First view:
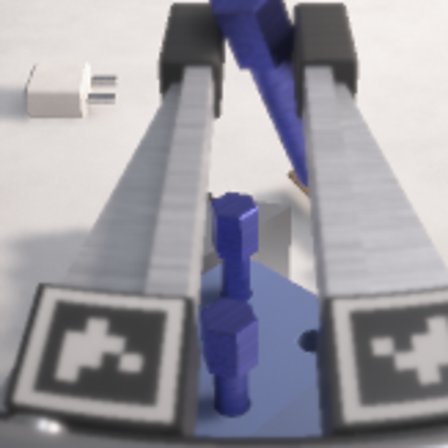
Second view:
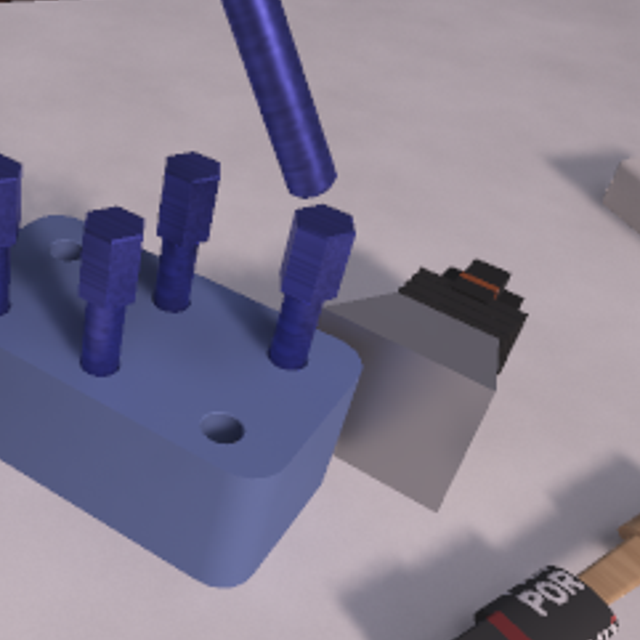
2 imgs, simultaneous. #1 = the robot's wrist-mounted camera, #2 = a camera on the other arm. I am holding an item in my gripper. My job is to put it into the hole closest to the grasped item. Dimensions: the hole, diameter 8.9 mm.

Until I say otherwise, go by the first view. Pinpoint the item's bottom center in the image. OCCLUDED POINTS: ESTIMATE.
(314, 174)
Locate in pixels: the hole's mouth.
(313, 340)
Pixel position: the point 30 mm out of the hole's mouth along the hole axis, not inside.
(318, 268)
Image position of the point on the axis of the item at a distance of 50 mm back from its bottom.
(267, 57)
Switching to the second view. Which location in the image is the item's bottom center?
(314, 189)
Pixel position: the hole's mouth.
(222, 427)
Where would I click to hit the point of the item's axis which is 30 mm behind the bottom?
(258, 22)
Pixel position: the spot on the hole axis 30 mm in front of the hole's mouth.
(248, 314)
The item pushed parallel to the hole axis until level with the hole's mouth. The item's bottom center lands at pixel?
(253, 421)
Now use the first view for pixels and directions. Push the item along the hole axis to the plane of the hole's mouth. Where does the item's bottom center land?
(306, 323)
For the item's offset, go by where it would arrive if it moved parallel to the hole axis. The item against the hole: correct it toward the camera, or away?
toward the camera
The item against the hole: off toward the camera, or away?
away
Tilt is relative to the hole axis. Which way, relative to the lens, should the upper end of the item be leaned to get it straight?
Away from the lens
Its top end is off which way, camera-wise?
Toward the camera.
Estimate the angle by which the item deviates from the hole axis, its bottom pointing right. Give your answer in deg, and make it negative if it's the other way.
10.9
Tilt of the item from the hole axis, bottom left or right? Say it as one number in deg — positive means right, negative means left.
10.9
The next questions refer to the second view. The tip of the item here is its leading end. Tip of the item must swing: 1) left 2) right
1
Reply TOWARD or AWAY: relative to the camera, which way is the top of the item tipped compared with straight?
AWAY
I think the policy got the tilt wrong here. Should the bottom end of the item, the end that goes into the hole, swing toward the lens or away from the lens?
away
